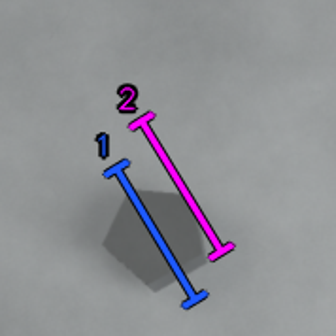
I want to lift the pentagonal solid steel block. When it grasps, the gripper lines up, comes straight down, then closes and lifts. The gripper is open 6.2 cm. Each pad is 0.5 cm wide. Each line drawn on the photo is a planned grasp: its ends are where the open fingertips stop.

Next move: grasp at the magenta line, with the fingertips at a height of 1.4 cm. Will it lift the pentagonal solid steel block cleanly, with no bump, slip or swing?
No.
